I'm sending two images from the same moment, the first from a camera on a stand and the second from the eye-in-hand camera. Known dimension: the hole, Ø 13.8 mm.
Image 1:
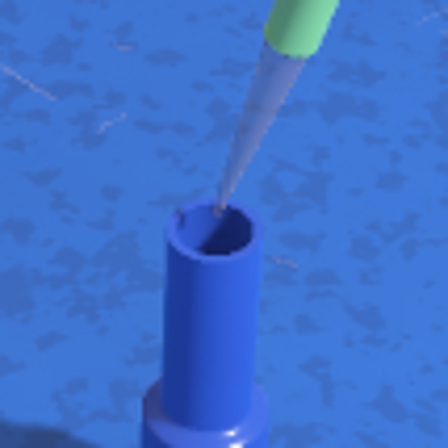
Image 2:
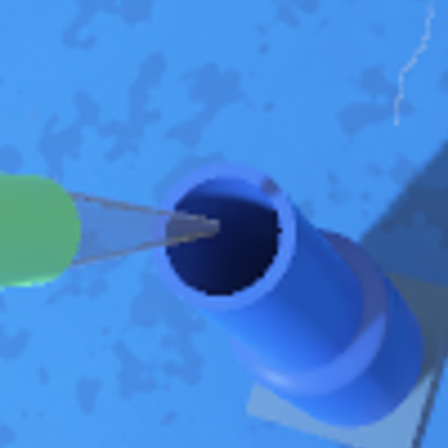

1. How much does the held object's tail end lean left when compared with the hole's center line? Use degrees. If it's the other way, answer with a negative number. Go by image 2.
8
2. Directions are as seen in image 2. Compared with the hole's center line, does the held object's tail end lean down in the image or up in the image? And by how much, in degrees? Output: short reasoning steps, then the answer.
Tip at (213, 226)
30 mm back along its center line: (93, 228)
If it were straight, that would be at (125, 149)
The difference has a component of 69.9 px down in the image
At about 10.31 px/mm, that's 69.9 / 10.31 = 6.8 mm
Its tail end leans asin(6.8 / 30) = 13° that way, so its tip points up in the image
Answer: 13° down
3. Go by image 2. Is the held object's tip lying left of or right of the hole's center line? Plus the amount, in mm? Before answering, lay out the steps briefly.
Tip at (213, 226), hole at (222, 235)
Gap along the axis ≈ 4.1 mm
Pushed straight in, it lands at (222, 235)
Its miss has a component of 0.4 px right
Scale that way ≈ 8.53 px/mm
Offset = 0.4 / 8.53 = 0.0 mm
Answer: 0.0 mm
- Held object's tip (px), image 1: (215, 212)
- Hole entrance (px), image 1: (215, 229)
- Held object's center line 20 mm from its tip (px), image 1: (250, 131)
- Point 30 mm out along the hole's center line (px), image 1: (221, 97)
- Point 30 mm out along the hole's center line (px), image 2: (138, 161)
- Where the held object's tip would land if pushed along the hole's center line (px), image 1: (214, 229)
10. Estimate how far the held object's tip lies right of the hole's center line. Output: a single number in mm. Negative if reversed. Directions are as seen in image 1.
0.0
